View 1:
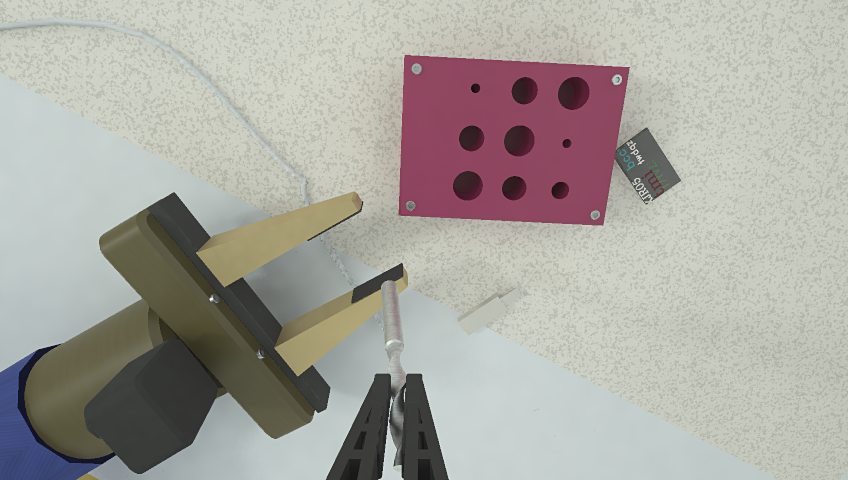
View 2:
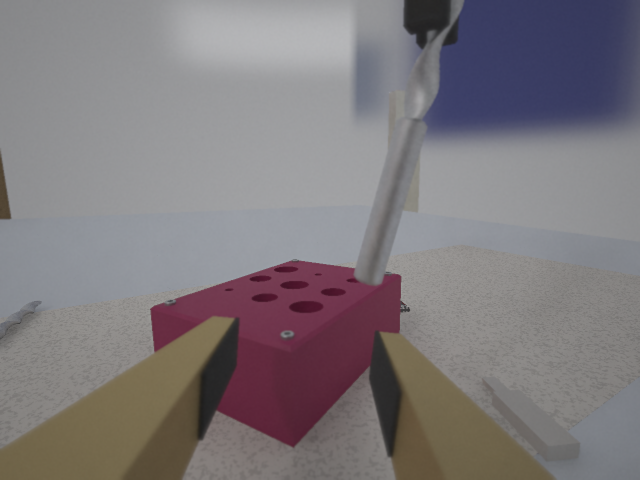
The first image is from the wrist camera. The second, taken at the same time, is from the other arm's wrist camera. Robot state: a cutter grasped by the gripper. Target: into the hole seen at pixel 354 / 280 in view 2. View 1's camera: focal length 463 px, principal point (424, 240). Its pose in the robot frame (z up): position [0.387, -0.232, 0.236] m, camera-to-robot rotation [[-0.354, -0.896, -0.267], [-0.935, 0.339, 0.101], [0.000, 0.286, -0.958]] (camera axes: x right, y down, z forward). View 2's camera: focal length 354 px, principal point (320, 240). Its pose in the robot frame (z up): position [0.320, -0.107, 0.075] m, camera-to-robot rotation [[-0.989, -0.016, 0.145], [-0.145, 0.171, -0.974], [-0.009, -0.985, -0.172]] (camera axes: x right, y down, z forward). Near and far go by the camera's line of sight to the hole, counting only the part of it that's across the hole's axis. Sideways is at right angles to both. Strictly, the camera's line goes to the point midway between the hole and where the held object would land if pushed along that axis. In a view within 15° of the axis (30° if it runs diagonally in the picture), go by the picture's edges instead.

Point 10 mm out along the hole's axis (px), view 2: (354, 260)

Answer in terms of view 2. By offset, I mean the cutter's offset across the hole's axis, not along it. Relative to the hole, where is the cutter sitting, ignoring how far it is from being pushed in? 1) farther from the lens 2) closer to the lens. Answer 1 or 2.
2

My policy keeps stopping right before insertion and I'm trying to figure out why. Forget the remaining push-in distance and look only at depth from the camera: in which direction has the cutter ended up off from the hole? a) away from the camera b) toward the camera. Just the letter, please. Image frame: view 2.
b

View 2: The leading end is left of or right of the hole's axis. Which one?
Right

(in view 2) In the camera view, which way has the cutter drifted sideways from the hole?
To the right
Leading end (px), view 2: (366, 281)
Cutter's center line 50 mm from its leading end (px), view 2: (427, 67)
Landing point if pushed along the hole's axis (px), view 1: (392, 266)
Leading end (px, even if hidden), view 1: (389, 286)
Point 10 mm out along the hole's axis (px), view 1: (566, 194)
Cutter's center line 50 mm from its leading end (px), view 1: (396, 371)
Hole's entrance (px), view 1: (560, 190)
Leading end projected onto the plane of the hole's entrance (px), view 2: (365, 375)

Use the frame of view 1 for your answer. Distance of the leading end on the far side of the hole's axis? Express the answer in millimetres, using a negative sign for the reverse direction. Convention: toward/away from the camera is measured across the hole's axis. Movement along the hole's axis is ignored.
4

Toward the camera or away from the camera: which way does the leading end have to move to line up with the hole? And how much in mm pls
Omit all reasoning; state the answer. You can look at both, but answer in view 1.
Toward, 4 mm

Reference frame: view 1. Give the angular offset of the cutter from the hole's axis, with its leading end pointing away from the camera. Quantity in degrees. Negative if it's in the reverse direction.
-14.6

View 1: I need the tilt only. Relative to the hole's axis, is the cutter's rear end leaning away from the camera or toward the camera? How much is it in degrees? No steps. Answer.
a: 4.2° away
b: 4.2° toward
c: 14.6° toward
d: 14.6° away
d

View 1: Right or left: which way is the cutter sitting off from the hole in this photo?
left
